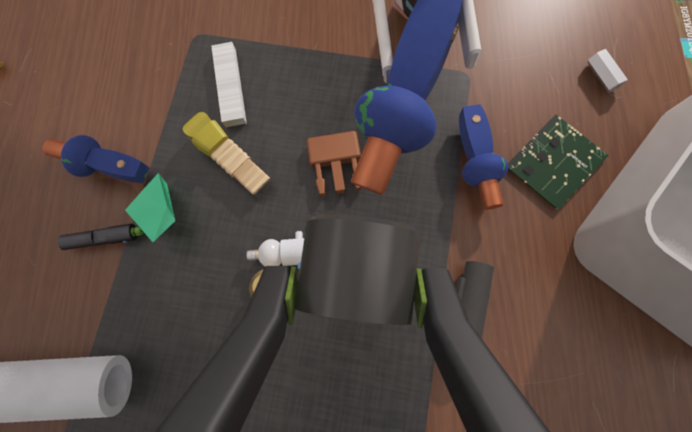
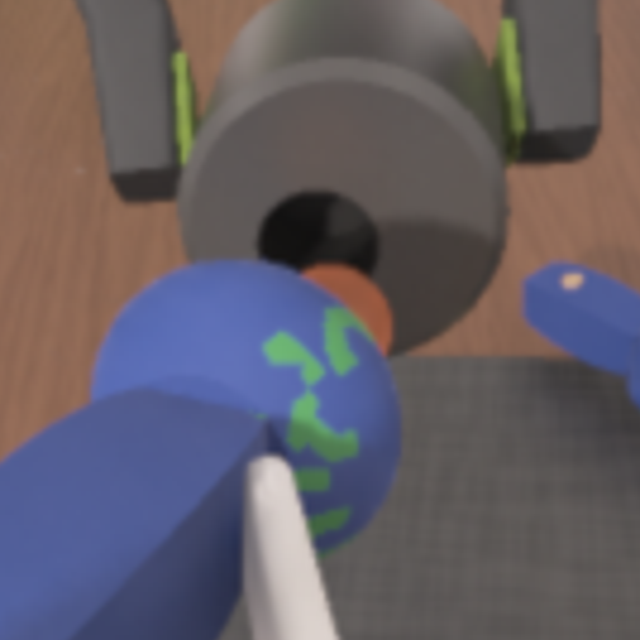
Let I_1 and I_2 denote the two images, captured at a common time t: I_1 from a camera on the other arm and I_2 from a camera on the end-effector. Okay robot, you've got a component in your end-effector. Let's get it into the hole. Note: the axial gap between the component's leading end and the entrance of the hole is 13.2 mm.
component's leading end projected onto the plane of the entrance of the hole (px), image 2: (345,259)

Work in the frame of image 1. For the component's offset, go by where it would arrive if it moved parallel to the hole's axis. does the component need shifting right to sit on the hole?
yes

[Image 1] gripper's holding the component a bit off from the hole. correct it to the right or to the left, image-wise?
to the right
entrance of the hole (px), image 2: (317,247)
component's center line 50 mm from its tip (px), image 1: (423,50)
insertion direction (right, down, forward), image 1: [-0.12, 0.98, -0.15]
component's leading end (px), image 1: (366,188)
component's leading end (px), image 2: (338,320)

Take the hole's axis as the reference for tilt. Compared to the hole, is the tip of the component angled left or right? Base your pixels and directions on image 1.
Left.

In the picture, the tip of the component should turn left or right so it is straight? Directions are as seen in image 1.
right
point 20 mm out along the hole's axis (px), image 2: (303,342)

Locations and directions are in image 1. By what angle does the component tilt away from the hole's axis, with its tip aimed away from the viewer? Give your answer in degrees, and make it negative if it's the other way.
+10

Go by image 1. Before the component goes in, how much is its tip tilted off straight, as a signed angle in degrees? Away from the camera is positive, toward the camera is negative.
+10°
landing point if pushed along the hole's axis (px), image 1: (362,226)
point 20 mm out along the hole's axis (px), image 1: (377,168)
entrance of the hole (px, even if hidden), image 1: (371,226)
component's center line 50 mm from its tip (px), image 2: (105,564)
